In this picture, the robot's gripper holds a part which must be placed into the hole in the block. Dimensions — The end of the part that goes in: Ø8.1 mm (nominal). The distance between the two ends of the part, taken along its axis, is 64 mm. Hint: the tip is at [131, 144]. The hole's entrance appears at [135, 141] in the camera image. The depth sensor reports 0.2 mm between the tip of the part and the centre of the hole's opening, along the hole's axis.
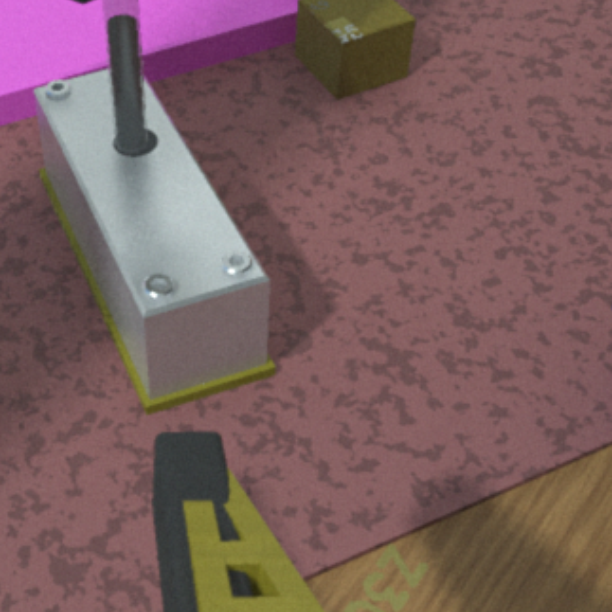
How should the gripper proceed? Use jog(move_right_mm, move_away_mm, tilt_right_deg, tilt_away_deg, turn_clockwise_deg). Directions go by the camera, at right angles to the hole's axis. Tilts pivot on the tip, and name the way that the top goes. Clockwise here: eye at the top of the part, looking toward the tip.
jog(1.0, 0.9, 0, 0, 0)
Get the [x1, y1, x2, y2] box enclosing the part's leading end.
[116, 134, 146, 153]
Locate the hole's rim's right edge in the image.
[158, 140]
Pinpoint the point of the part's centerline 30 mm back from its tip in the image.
[123, 42]
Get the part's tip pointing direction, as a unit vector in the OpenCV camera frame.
[0.10, 0.69, 0.72]
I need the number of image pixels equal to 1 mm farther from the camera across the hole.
2.6
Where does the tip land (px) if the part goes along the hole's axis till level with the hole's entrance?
[131, 144]
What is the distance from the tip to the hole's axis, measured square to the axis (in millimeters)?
1.4 mm
